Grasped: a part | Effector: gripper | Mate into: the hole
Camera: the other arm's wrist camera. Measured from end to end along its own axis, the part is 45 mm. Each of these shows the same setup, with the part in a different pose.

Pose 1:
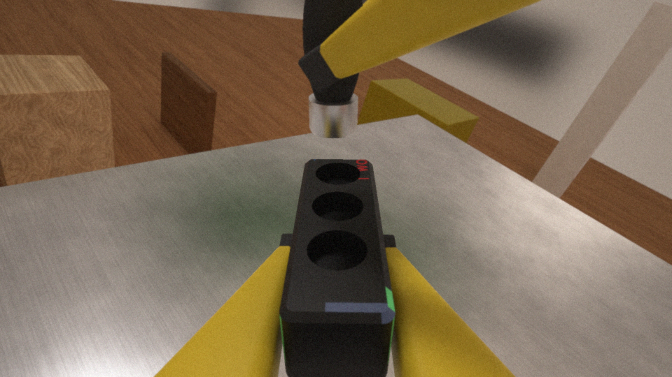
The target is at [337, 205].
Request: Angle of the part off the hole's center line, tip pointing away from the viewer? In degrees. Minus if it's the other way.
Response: 0
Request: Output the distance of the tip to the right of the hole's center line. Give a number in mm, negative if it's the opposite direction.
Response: -1.4
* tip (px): [333, 129]
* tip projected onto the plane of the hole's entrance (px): [333, 191]
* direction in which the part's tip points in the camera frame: [-0.01, 0.85, 0.53]

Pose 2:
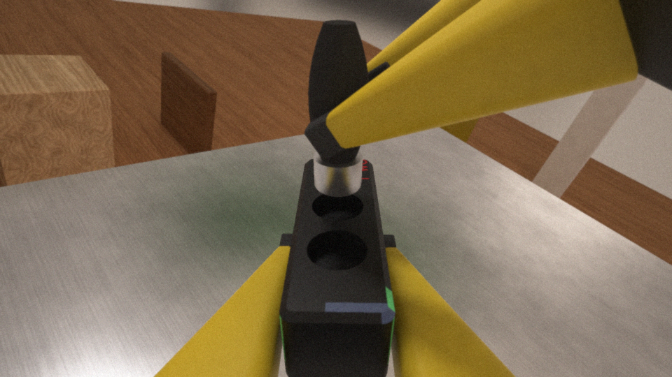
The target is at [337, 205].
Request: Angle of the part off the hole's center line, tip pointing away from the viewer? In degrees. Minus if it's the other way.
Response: 0
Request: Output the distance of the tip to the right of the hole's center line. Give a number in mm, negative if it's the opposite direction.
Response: 0.0
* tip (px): [337, 184]
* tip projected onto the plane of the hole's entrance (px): [337, 205]
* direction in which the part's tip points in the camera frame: [-0.01, 0.85, 0.53]

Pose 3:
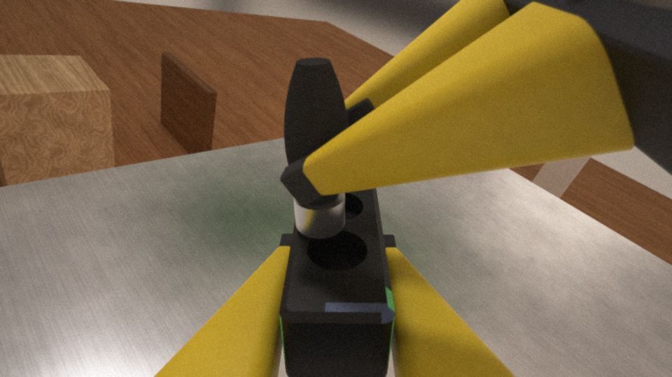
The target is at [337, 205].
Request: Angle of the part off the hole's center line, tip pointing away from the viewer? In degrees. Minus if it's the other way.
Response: 0
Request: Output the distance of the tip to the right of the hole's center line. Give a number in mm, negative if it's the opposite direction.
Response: -5.0
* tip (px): [320, 223]
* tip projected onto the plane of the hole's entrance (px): [320, 226]
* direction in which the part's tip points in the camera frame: [0.01, 0.85, 0.52]

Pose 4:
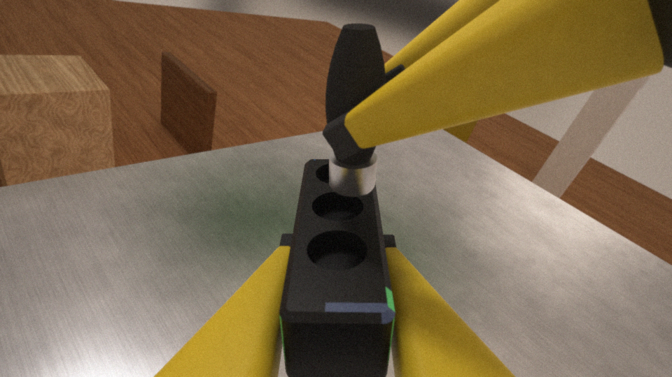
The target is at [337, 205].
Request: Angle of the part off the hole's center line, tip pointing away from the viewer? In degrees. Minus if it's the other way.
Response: 3
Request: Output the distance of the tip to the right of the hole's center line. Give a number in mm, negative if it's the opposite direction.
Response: 4.2
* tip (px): [351, 184]
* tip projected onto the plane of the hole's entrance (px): [351, 202]
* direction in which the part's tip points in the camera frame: [-0.01, 0.83, 0.56]

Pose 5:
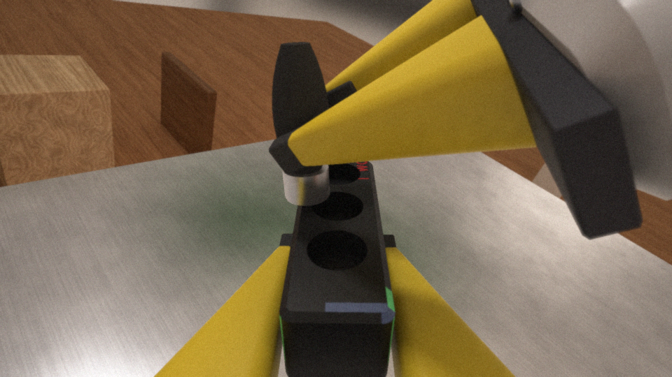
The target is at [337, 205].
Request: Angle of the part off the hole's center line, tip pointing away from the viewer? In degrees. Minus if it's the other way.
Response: -6
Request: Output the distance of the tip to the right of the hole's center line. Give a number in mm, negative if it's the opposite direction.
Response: -9.2
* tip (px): [307, 195]
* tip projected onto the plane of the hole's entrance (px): [307, 199]
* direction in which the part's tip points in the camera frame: [0.04, 0.90, 0.44]
